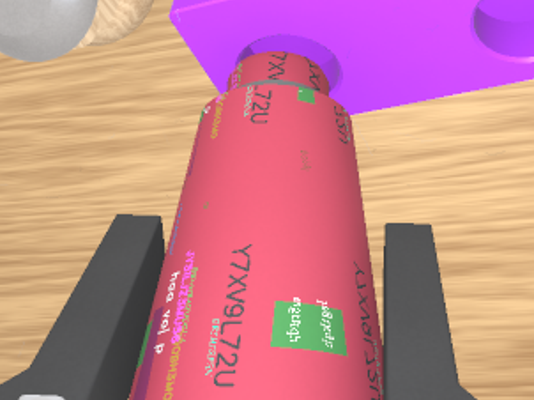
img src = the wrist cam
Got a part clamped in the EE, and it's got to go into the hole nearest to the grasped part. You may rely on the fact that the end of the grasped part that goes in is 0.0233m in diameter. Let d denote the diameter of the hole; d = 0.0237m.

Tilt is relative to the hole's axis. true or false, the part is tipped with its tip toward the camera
true
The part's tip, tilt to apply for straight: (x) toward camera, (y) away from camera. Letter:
y
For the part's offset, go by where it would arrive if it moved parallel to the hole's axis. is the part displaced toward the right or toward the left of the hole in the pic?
toward the left
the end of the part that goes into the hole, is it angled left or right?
left
